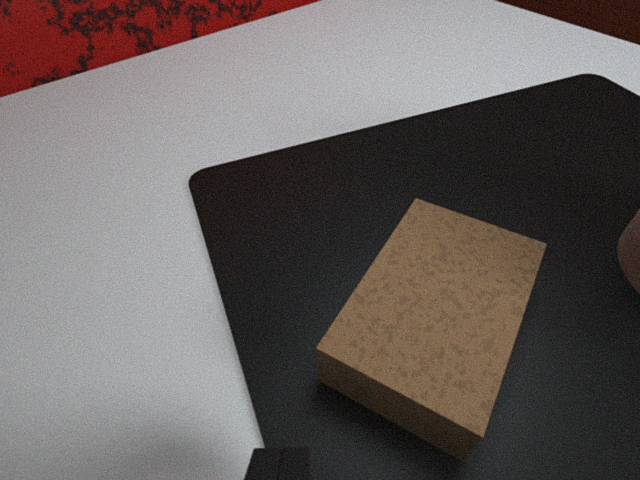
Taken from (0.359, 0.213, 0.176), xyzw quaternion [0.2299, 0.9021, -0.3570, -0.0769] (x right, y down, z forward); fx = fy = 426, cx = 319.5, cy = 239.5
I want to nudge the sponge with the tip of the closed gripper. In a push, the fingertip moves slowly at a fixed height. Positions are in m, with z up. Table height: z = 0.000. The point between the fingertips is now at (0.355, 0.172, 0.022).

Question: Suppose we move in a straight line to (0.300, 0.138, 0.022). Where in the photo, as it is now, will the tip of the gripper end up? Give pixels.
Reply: (369, 325)

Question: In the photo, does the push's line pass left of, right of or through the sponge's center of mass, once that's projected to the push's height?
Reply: Left of it

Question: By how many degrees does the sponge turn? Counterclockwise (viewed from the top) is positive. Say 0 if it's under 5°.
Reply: -10
